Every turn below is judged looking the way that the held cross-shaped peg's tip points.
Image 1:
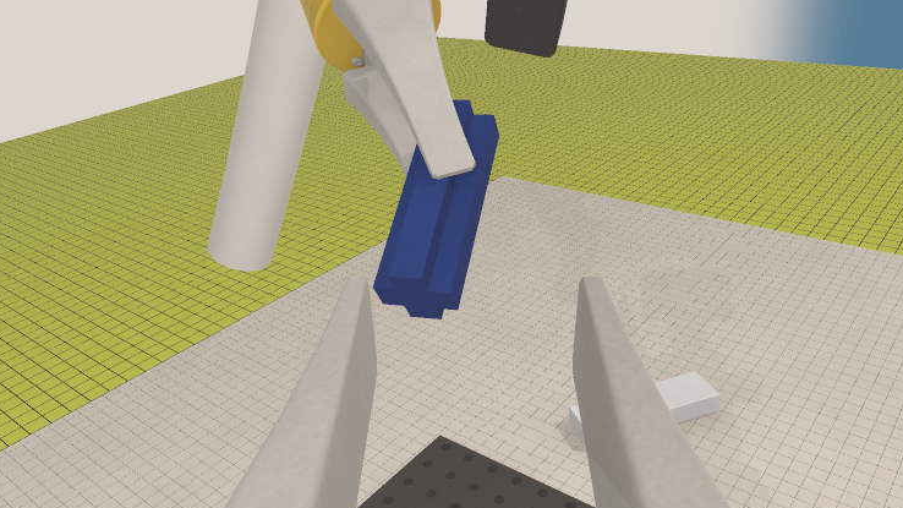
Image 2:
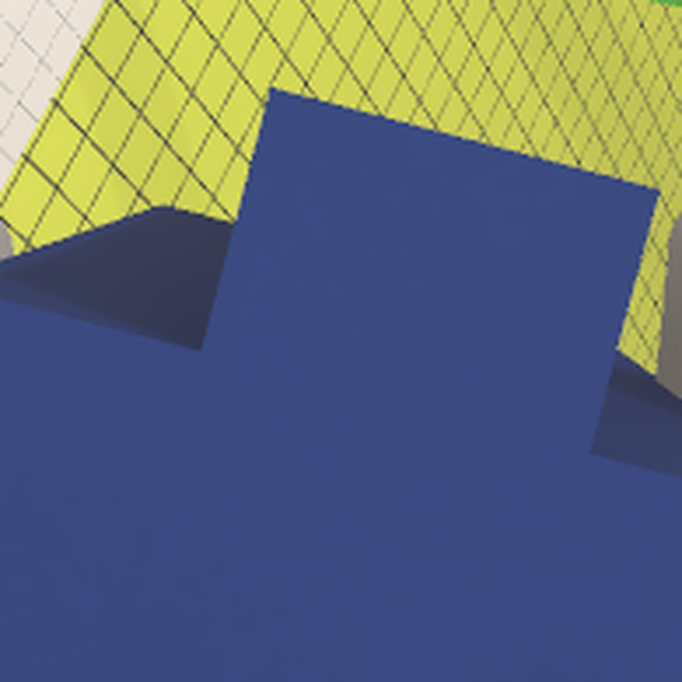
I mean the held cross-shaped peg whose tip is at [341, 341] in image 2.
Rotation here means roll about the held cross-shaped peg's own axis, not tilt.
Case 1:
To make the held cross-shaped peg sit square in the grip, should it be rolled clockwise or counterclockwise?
counterclockwise

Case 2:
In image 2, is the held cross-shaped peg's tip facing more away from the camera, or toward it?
away

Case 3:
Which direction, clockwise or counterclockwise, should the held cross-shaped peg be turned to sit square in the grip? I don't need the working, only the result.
counterclockwise
